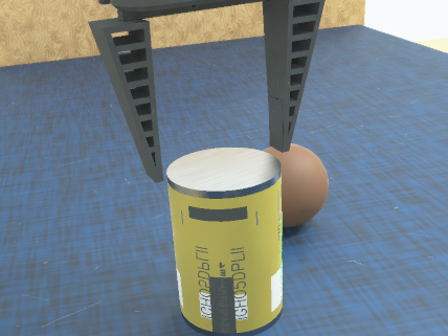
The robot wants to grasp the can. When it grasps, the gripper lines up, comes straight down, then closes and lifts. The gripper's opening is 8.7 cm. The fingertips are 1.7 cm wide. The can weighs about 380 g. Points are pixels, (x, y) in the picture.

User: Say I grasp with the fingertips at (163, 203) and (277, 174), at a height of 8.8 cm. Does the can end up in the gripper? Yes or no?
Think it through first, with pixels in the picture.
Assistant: Way in: clear.
The fingers overlap it by 2.2 cm from their tips.
Width at the pads: 7.1 cm
Once gripped, the pads press on it about 15° from head-on.
Weight: about 380 g
Center of mass: (227, 241), 1.5 cm horizontally from the middle of where it's gripped
The pads can hold that.
Answer: Yes
